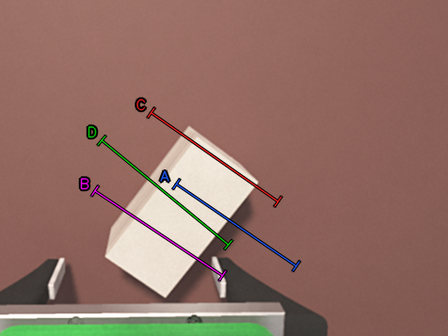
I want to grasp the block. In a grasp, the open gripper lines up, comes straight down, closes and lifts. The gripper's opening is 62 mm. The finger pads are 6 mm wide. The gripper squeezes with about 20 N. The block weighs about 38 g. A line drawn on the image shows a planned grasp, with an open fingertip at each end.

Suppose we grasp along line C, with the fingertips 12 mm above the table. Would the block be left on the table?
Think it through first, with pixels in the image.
Open fingertips: (151, 112) and (277, 201)
Way in: clear.
The fingers overlap it by 15 mm from their tips.
Width at the pads: 27 mm
Once gripped, the pads press on it head-on.
Weight: about 38 g
Center of mass: (177, 207), 25 mm horizontally from the middle of where it's gripped
The pads can hold that.
Answer: No.
